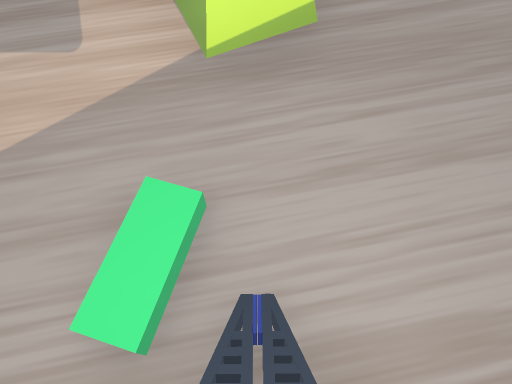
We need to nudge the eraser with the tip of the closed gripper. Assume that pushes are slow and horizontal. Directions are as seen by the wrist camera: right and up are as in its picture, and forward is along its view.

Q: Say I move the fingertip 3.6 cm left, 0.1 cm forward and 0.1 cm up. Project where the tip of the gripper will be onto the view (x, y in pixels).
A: [140, 297]

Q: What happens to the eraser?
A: It slides, and turns clockwise by about 25° (seen from above).
